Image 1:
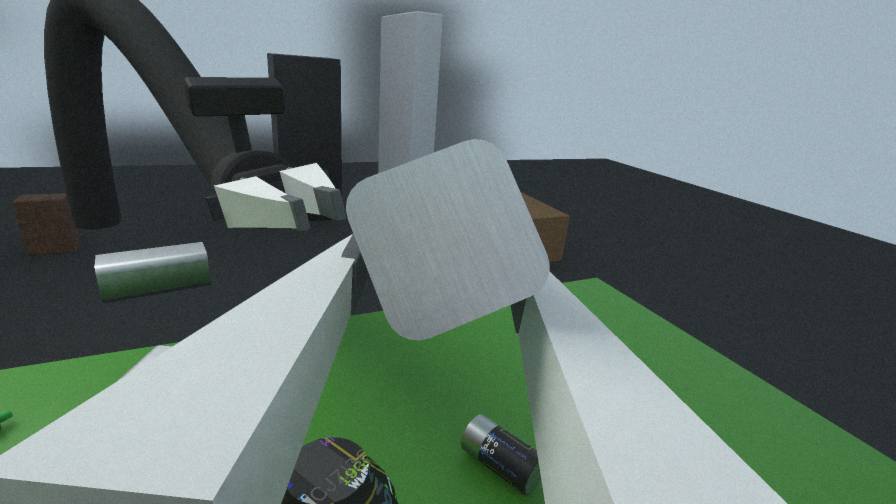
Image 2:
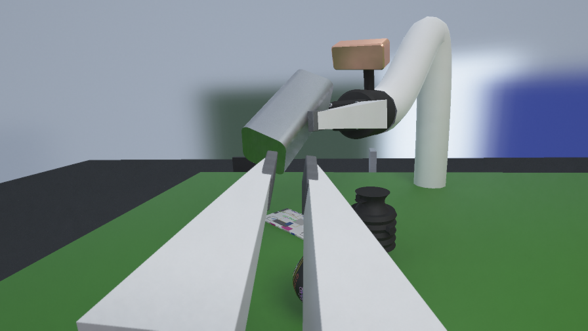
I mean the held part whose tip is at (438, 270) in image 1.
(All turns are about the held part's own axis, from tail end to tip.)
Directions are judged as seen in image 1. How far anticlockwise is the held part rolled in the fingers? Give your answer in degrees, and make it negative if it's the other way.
28.9
